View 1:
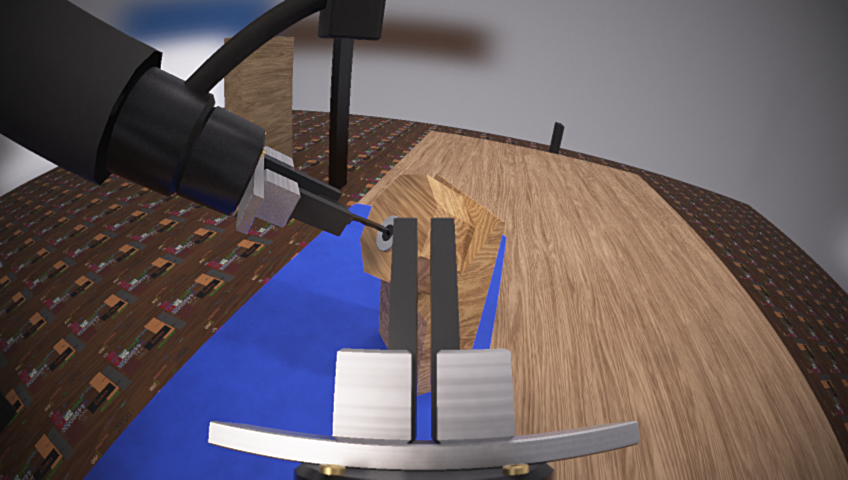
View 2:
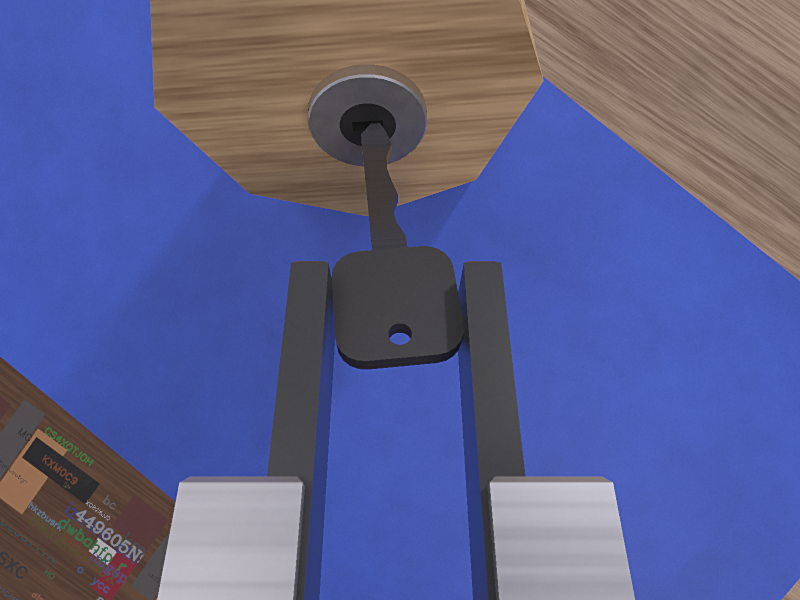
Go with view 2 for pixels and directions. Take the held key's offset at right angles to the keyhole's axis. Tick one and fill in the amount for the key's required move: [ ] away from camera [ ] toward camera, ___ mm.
Away from camera, 2 mm
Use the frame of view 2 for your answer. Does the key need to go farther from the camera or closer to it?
Farther from the camera, by 2 mm.
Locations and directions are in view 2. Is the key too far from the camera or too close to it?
Too close to the camera, by 2 mm.
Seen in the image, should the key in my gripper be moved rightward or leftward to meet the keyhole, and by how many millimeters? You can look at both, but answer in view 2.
Leftward, 2 mm
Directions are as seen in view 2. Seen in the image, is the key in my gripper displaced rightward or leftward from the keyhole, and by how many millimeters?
Rightward, 2 mm
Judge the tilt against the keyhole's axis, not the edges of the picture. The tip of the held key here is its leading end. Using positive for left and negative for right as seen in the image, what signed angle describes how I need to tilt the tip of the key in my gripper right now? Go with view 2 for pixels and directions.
-4°
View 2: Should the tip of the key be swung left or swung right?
It should be swung right.
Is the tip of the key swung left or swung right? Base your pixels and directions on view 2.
It's swung left.
